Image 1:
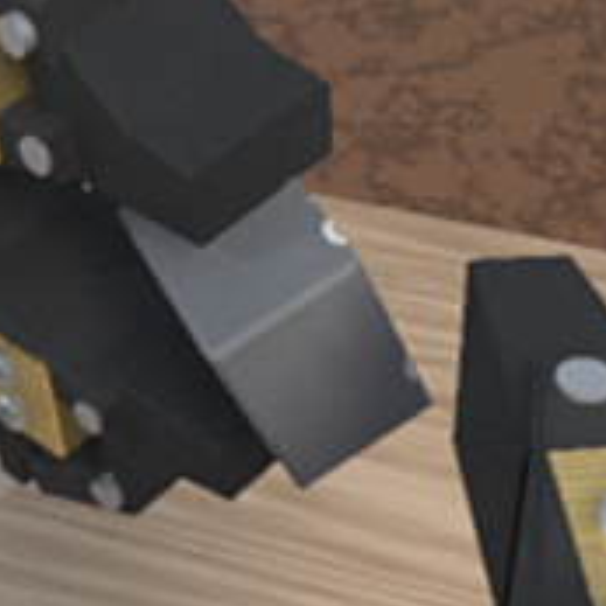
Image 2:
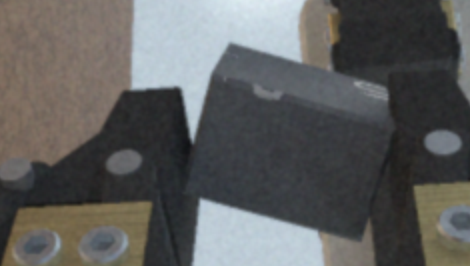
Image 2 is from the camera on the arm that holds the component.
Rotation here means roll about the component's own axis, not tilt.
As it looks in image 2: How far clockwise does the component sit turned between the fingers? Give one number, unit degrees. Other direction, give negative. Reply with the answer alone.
20

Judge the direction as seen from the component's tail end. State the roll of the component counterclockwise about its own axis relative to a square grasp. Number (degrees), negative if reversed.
-20

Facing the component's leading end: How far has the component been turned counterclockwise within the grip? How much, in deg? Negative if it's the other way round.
20

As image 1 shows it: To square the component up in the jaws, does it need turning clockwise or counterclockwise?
Clockwise
